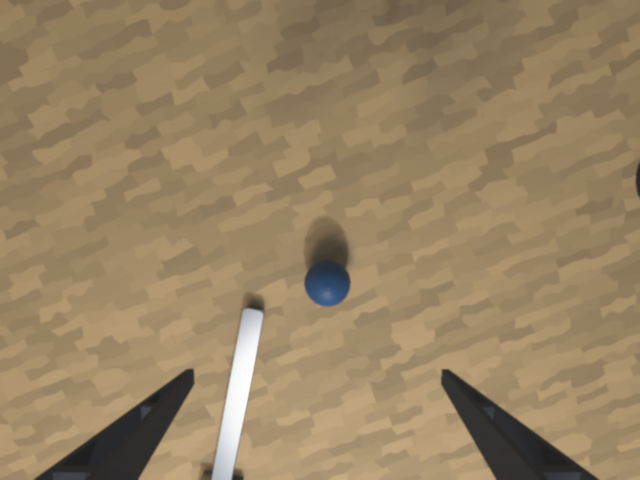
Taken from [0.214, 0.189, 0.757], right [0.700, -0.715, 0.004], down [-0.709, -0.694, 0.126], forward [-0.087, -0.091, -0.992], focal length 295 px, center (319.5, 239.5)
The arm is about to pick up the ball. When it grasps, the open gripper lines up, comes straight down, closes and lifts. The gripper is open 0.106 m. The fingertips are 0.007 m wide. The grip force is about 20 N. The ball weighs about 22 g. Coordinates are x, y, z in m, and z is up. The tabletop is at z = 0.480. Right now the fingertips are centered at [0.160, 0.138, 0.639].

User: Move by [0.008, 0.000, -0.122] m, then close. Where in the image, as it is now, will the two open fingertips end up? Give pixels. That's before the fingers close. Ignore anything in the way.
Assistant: [261, 284] and [387, 285]

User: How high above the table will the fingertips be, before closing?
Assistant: 0.037 m

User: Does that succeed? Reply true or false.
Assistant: false

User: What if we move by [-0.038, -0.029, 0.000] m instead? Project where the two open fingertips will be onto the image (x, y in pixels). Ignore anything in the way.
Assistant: [187, 475] and [423, 475]
